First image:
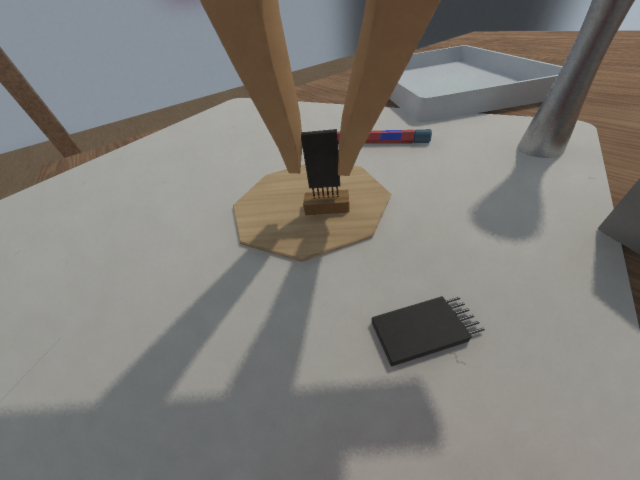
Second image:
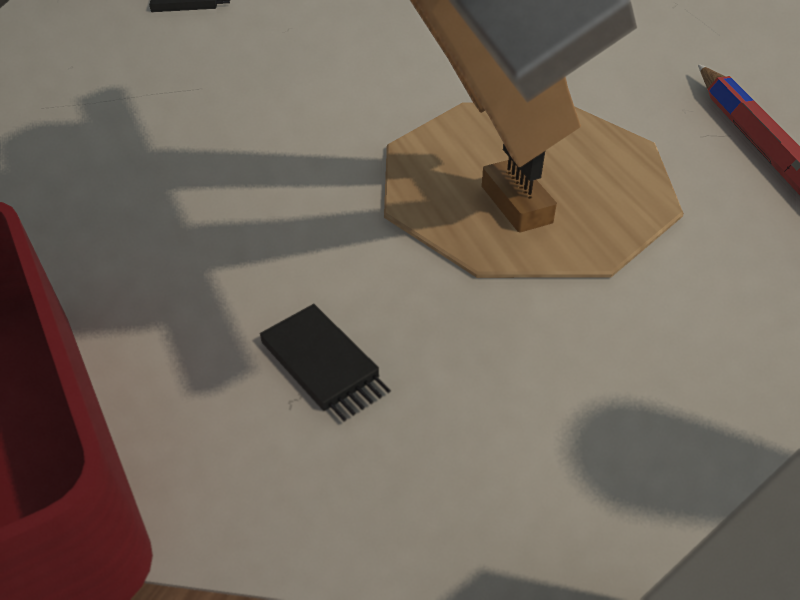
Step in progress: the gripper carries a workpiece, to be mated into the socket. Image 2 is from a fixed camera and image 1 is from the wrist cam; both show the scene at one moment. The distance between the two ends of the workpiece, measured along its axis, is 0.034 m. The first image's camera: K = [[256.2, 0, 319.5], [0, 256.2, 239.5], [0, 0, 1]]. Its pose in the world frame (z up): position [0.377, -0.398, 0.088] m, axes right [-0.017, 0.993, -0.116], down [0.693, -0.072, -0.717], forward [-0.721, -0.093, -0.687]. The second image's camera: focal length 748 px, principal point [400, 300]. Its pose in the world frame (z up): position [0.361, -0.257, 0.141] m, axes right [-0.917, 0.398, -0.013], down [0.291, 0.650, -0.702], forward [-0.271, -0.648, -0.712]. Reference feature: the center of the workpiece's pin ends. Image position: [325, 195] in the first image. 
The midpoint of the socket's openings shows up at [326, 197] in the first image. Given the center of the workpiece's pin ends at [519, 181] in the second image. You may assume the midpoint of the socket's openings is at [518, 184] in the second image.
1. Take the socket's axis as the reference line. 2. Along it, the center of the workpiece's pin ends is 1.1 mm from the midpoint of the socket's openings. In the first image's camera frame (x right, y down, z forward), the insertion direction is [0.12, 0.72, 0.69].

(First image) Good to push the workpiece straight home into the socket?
Yes. It's lined up and straight, so slide it straight in.

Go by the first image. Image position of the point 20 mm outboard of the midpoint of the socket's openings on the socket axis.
[322, 163]

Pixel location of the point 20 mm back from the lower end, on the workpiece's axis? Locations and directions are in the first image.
[321, 160]

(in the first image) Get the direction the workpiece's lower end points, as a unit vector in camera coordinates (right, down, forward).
[0.11, 0.72, 0.69]

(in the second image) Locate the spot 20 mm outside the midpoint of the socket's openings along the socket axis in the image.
[526, 124]

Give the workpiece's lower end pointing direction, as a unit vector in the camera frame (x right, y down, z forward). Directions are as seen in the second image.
[0.01, 0.70, 0.72]

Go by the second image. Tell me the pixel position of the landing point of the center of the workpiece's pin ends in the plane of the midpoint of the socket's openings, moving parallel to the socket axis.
[518, 184]

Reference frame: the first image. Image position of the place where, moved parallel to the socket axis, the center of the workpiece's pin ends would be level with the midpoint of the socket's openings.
[326, 197]

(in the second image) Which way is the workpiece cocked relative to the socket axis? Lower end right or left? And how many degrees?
0 degrees
